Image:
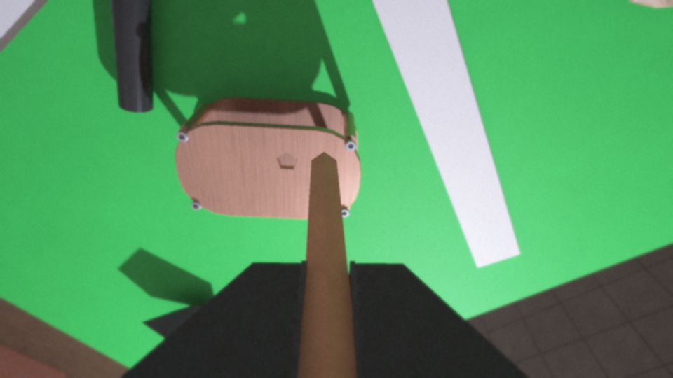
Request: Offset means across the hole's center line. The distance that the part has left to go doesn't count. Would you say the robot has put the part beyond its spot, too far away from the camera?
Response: No
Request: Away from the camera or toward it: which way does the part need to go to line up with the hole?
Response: away
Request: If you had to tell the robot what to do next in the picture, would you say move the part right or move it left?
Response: I'd say move it left.
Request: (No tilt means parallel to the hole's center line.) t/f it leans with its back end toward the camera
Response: true
